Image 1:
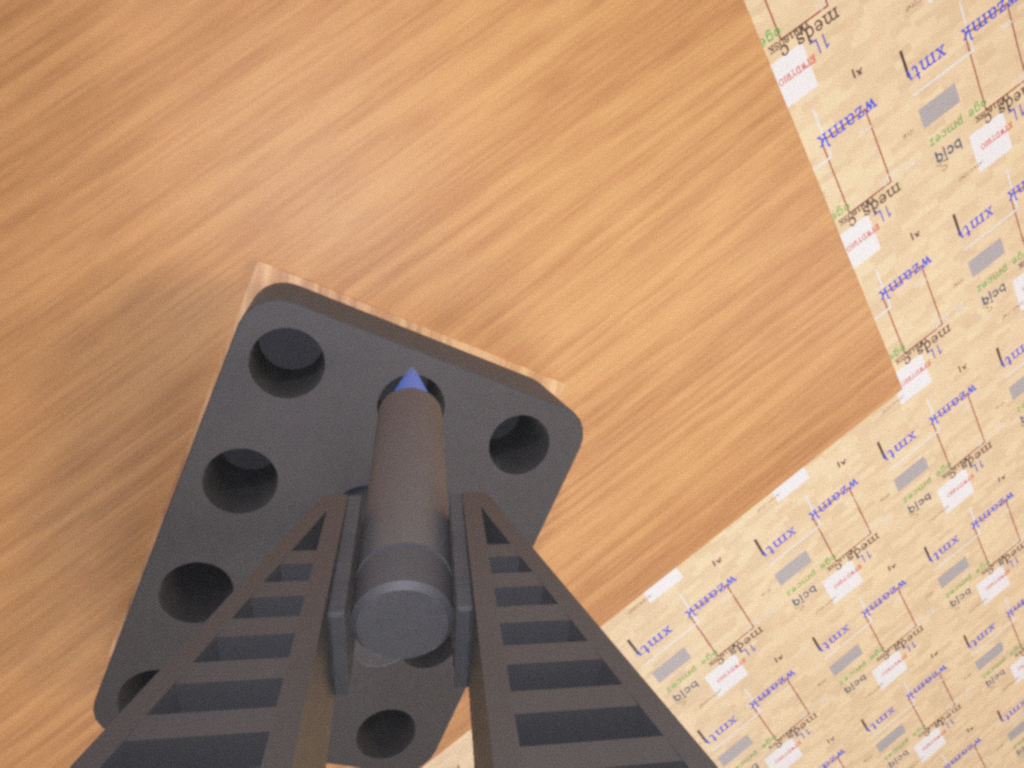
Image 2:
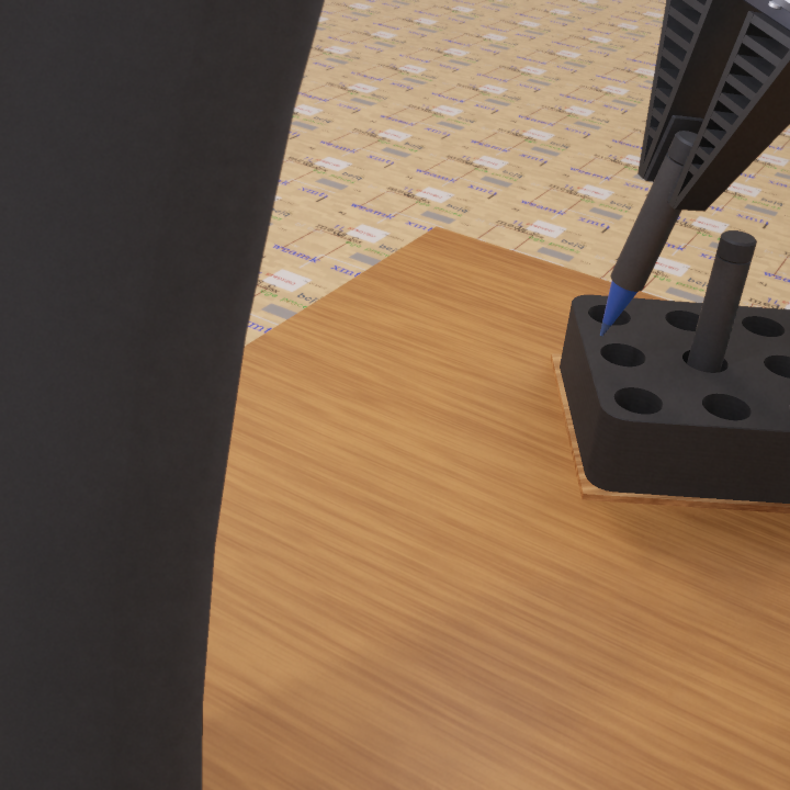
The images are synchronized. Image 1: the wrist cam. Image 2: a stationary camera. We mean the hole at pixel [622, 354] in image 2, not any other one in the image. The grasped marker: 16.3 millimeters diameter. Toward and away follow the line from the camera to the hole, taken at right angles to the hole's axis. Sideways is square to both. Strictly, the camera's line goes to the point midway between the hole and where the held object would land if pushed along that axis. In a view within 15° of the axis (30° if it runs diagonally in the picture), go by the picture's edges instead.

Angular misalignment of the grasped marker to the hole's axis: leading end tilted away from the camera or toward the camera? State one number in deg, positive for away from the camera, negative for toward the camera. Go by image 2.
+1
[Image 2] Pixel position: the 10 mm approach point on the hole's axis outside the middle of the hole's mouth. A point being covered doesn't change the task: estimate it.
[626, 337]
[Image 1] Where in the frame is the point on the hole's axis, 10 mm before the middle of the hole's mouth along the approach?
[415, 416]
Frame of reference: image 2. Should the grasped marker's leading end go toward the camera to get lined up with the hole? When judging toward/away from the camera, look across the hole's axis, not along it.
No
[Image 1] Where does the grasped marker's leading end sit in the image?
[411, 369]
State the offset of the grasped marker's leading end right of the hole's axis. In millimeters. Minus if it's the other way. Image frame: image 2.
-12.0
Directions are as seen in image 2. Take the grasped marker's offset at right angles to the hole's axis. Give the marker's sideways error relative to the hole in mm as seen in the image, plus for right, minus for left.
-12.0 mm
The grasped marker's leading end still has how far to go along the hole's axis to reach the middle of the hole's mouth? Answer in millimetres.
14.5 mm
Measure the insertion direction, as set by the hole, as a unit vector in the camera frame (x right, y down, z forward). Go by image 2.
[-0.08, 0.84, 0.54]
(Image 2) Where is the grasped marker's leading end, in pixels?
[601, 335]
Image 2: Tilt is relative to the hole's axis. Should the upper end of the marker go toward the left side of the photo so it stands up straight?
Yes
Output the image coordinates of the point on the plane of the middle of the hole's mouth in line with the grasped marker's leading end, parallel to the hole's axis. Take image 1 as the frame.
[405, 358]
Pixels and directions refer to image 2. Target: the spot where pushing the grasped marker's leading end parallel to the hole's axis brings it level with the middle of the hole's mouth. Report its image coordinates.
[595, 361]
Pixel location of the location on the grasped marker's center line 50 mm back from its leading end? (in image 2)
[643, 246]
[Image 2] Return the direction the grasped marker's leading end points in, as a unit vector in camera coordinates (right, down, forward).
[-0.27, 0.77, 0.58]
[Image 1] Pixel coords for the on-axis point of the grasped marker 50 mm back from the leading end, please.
[408, 454]
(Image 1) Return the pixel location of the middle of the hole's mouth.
[411, 407]
